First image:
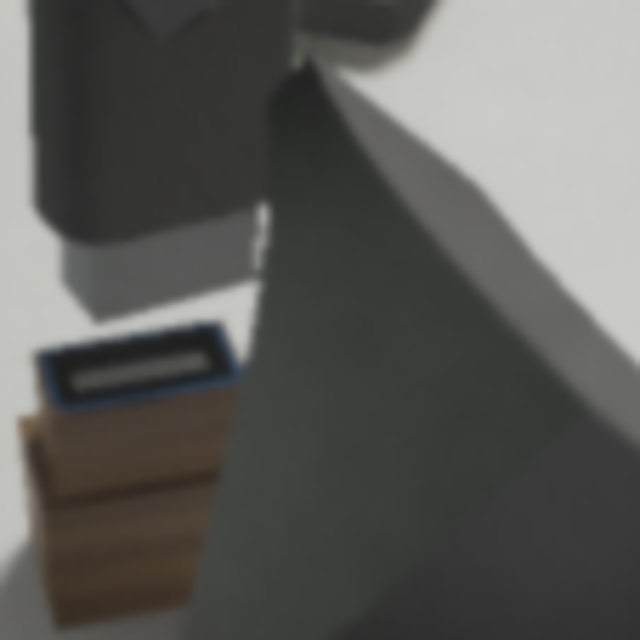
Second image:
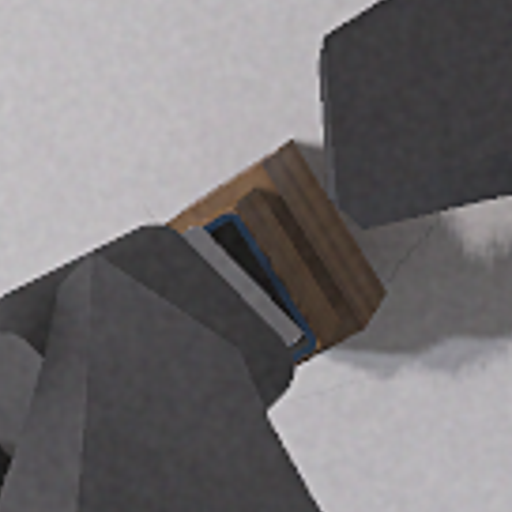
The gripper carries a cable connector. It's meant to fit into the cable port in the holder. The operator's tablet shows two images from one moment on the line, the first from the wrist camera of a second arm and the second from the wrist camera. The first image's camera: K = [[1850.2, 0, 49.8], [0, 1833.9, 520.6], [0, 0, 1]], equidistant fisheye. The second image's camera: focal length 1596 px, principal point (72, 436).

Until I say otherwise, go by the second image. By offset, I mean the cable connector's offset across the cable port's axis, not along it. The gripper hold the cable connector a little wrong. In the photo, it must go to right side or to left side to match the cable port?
Left side
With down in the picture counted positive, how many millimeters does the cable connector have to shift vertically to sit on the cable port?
2.9 mm
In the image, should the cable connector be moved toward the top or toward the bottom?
Bottom
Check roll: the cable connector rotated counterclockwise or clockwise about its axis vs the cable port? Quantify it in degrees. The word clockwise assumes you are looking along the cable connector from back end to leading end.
Counterclockwise, 13.8 degrees
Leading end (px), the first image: (158, 284)
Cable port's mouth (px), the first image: (139, 365)
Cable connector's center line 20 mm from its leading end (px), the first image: (163, 94)
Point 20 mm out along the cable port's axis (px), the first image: (130, 196)
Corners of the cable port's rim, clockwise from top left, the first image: (44, 353), (214, 324), (236, 377), (61, 408)
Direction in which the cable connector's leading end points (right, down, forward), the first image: [0.01, 0.74, 0.67]
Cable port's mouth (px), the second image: (241, 298)
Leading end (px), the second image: (227, 301)
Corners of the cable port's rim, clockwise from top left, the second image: (173, 254), (231, 218), (310, 343), (250, 377)
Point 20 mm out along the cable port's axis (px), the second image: (195, 347)
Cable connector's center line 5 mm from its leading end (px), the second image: (213, 312)
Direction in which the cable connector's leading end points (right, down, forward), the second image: [0.40, -0.29, 0.87]
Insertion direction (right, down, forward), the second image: [0.33, -0.33, 0.88]
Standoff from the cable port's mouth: 11.6 mm
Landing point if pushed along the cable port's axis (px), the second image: (253, 275)
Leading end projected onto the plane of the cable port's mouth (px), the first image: (162, 379)
